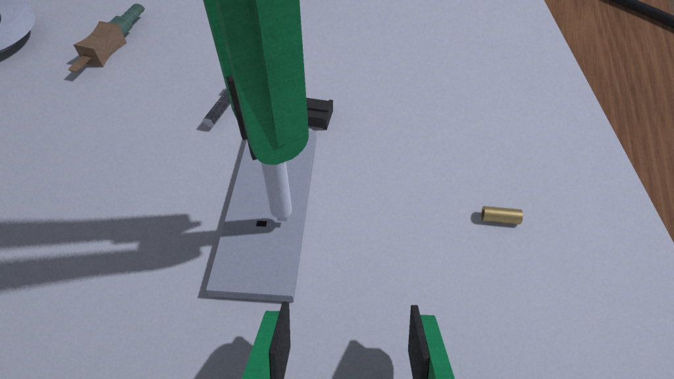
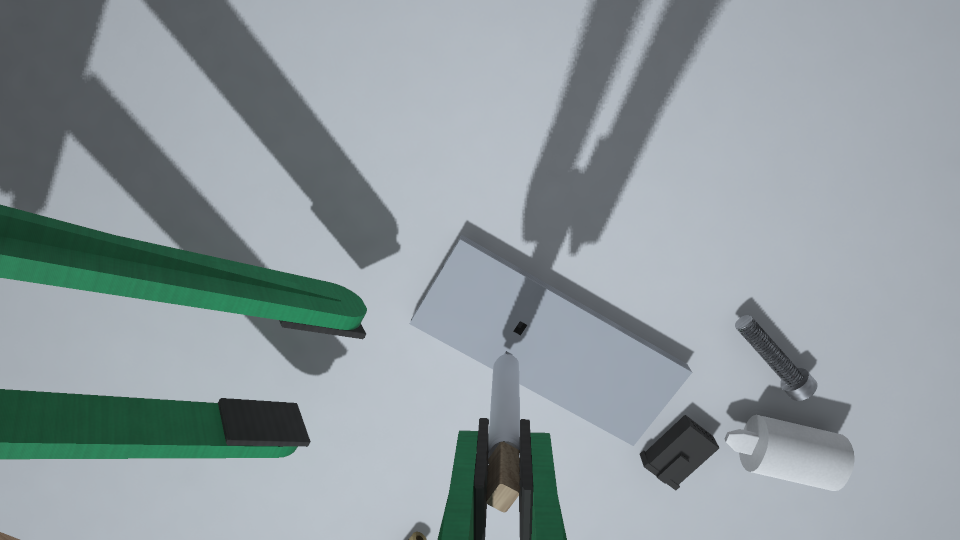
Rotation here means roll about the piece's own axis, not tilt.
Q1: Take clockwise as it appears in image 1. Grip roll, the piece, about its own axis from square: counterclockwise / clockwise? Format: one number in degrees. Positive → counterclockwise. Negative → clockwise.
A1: -30.2
